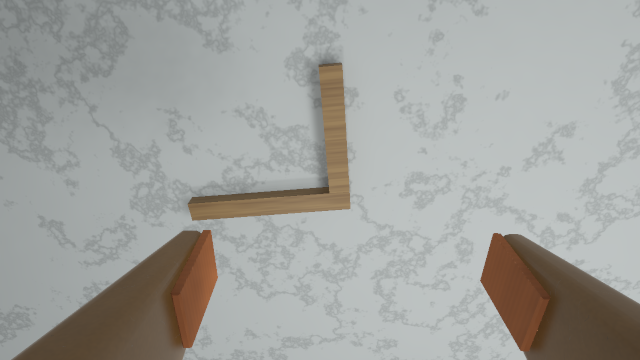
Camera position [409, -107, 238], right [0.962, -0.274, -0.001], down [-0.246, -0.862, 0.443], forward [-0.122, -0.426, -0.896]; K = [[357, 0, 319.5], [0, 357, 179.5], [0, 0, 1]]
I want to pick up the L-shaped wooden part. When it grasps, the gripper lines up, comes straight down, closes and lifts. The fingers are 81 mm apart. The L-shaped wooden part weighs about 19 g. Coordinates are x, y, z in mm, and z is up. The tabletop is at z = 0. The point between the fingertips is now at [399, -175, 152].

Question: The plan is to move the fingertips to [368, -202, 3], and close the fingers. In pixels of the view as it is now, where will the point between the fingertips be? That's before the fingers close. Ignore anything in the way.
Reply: [302, 162]

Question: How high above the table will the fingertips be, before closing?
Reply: 3 mm

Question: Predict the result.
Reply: It's held firmly, and lifts cleanly.
